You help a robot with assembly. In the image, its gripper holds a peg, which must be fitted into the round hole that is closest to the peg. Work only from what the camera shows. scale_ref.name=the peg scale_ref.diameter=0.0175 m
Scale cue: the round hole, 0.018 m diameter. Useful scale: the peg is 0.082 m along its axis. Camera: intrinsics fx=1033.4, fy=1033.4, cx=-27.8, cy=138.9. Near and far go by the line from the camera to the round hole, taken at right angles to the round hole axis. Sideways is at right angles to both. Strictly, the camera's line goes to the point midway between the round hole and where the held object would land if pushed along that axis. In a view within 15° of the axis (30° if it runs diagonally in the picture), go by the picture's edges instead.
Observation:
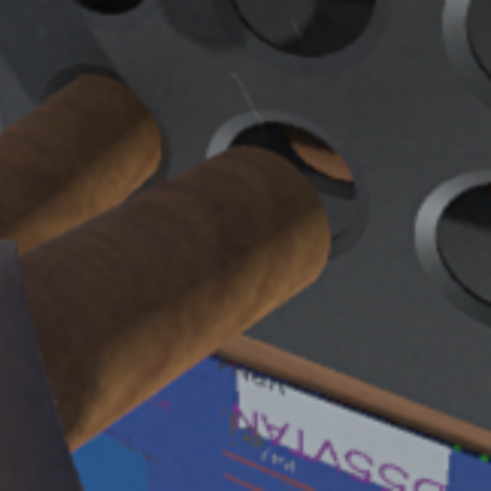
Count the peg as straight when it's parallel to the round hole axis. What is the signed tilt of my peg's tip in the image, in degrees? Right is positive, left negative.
10°

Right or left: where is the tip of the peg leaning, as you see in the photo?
right

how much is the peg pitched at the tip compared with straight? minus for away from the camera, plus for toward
-3°

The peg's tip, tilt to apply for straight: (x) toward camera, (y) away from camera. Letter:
x

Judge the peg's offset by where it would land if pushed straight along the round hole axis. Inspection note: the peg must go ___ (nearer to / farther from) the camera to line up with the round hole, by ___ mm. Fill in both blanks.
Farther from, 7 mm

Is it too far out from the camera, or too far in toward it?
Too far in toward the camera, 7 mm.

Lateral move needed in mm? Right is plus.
-1 mm
